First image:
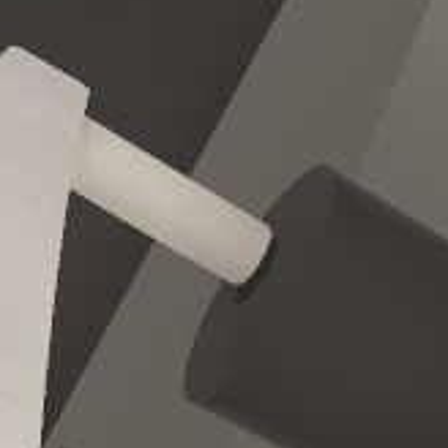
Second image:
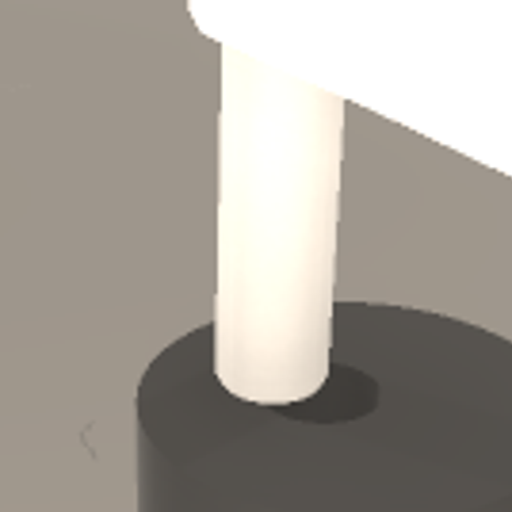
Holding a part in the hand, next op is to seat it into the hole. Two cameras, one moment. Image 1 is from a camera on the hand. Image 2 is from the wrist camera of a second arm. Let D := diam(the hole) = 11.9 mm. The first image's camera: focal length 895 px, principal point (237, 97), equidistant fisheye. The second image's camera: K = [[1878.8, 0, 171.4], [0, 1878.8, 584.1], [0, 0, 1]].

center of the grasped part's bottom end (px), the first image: (254, 257)
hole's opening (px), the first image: (255, 271)
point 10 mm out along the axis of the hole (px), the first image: (200, 239)
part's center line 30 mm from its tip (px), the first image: (91, 160)
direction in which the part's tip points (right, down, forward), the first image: [0.84, 0.52, 0.12]
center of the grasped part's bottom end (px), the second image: (271, 377)
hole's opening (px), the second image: (320, 391)
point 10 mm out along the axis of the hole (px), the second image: (325, 298)
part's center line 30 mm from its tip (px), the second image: (283, 78)
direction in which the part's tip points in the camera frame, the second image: [-0.01, 0.81, 0.58]
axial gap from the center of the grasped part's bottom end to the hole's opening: 0 mm
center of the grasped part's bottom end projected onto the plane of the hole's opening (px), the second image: (271, 379)
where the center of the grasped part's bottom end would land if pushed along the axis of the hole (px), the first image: (255, 257)
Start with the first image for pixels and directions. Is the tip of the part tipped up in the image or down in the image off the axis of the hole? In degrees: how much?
0°
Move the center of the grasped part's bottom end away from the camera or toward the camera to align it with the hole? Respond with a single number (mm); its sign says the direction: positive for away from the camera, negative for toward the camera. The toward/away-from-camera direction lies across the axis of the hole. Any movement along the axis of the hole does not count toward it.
-5
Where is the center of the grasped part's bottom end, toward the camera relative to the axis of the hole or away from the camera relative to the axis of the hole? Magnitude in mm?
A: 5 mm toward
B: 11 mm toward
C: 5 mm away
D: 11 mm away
C
